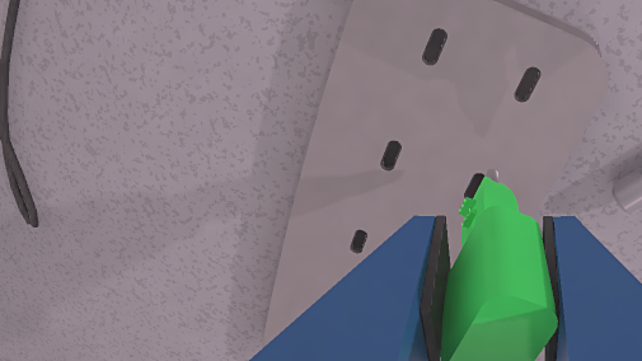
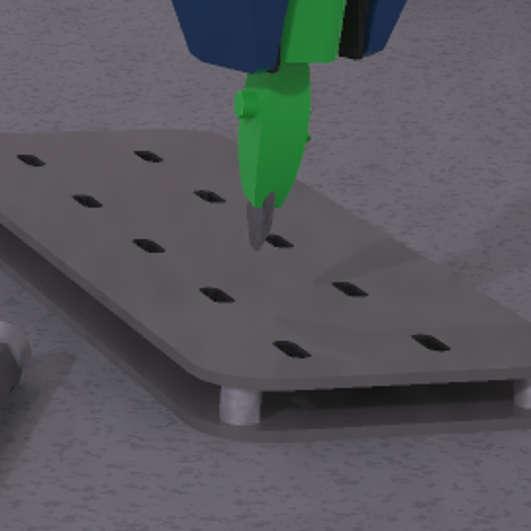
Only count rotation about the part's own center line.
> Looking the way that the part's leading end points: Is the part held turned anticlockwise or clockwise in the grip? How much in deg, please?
clockwise, 27 degrees

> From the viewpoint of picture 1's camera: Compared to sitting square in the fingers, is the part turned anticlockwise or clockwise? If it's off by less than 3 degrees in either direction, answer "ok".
clockwise

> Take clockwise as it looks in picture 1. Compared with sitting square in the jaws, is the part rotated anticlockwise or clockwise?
clockwise
